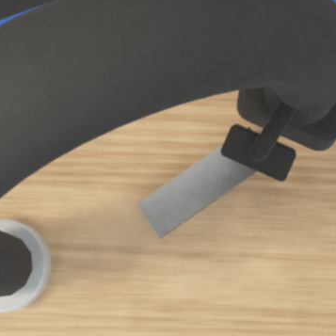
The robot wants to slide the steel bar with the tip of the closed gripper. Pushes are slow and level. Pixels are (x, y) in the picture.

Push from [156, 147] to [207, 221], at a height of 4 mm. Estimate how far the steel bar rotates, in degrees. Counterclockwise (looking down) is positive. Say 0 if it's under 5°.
48
